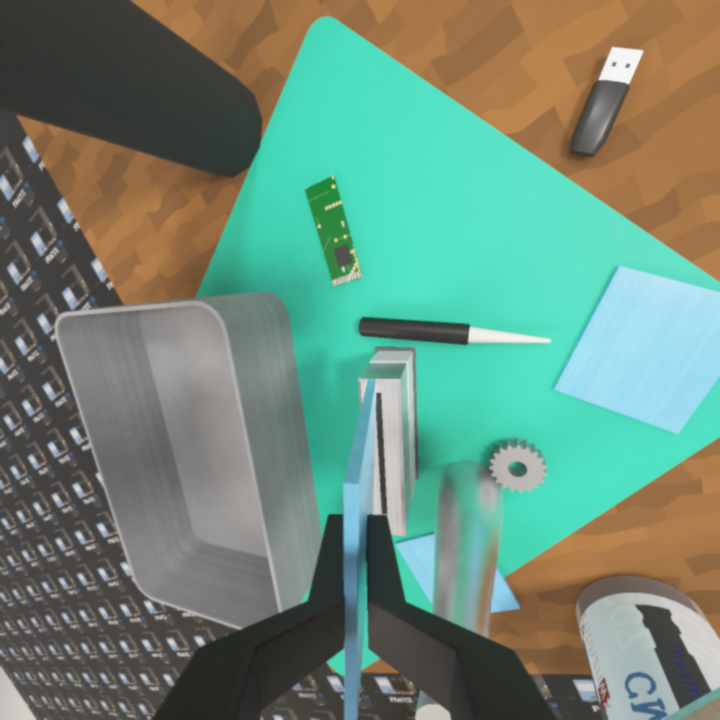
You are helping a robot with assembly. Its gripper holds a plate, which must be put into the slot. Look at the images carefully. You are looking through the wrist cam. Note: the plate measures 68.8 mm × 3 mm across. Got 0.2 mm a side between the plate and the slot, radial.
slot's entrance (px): [381, 456]
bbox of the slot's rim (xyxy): [374, 392, 387, 514]
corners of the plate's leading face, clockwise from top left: [367, 378], [376, 379], [372, 534], [365, 534]
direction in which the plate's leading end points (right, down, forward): [0.10, -0.28, 0.96]
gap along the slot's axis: 37.1 mm
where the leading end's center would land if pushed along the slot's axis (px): [386, 421]
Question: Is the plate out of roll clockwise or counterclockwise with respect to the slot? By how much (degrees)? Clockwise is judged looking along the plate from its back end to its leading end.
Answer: clockwise, 4°
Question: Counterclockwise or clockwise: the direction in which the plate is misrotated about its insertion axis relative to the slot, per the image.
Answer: clockwise
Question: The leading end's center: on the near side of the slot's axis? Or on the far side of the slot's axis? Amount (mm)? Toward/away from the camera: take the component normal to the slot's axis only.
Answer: near side, 19.4 mm
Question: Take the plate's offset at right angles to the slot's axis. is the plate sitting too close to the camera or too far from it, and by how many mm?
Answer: too close to the camera, 19.4 mm
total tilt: 8°
